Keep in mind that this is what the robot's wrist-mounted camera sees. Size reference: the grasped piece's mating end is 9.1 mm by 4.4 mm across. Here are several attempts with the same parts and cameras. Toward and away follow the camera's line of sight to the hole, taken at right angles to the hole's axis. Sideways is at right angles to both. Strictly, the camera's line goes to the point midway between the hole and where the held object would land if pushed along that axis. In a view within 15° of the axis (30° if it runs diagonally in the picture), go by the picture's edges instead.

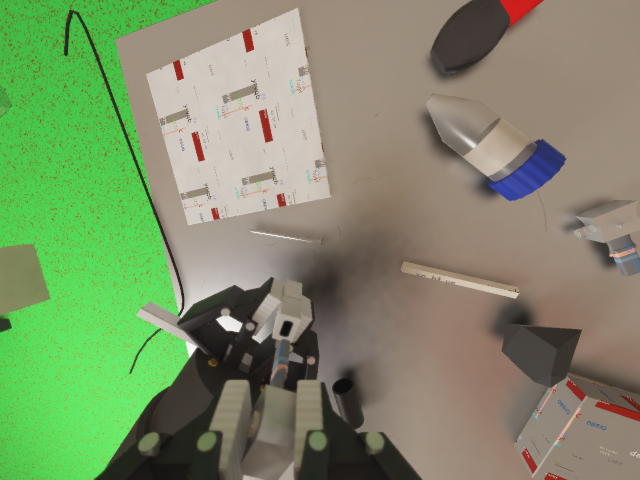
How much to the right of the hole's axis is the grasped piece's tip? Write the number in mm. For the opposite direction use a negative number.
-0.4
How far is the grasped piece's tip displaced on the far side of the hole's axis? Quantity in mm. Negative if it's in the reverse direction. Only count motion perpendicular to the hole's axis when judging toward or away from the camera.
2.0
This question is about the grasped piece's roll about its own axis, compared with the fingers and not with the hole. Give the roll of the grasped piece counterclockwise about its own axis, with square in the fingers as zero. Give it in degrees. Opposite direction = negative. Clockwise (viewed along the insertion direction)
-23.5
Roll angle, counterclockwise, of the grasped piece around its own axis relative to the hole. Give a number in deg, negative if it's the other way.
-4.6
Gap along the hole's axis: 9.3 mm

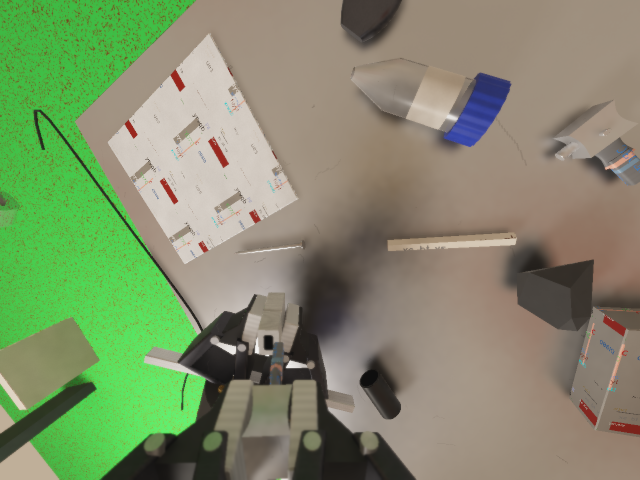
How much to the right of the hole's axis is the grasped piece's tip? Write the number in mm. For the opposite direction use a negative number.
5.4
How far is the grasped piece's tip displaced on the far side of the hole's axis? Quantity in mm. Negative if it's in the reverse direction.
-4.8
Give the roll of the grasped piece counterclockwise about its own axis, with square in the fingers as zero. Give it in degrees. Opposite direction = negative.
-0.4
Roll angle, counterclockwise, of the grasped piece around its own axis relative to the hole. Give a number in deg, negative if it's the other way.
0.8
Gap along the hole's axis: 8.4 mm

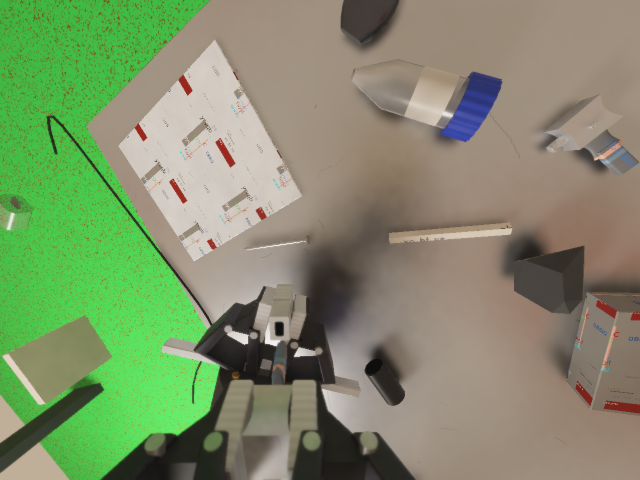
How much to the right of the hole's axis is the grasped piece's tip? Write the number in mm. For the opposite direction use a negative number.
2.8
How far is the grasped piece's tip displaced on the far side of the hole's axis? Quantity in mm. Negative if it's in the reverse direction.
-3.6
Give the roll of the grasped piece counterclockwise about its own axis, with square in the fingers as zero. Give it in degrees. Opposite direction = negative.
0.0
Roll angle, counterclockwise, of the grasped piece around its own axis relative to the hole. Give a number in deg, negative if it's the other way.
0.0
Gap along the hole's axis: 17.9 mm

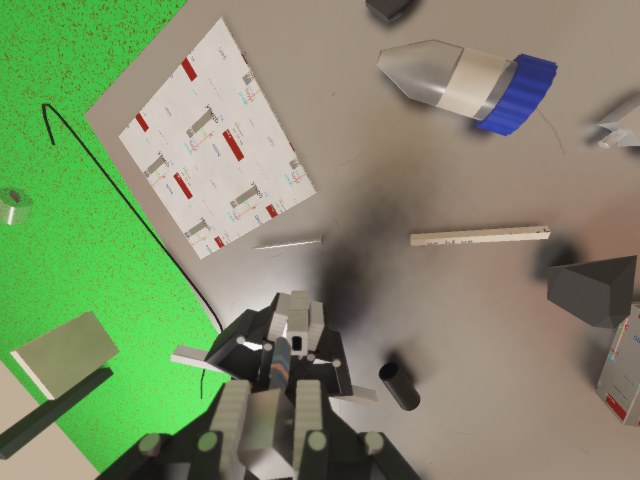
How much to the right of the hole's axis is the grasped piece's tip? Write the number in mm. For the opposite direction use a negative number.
-5.9
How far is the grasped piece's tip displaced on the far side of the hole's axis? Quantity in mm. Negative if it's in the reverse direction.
-7.2
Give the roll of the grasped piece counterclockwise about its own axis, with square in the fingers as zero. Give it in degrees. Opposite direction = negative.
21.3
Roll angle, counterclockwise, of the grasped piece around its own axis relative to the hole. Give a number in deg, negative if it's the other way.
21.1
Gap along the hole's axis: 7.6 mm

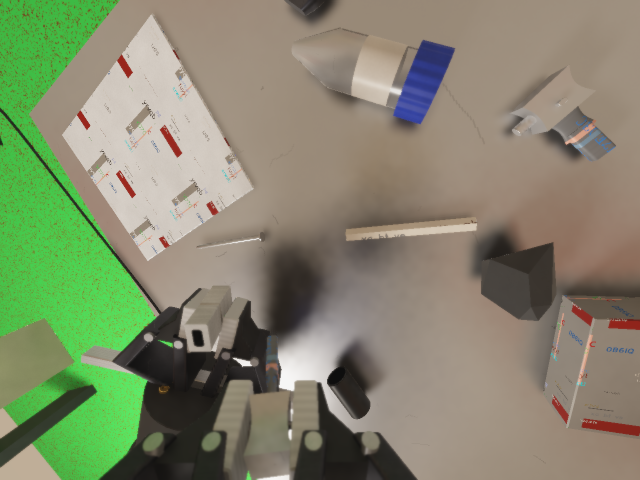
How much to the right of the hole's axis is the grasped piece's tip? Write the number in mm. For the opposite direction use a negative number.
31.2
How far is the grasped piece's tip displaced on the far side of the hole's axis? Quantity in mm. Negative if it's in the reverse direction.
-13.5
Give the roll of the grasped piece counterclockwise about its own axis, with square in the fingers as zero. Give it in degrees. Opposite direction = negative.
-0.7
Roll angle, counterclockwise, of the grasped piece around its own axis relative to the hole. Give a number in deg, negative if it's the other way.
0.1
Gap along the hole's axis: 3.0 mm
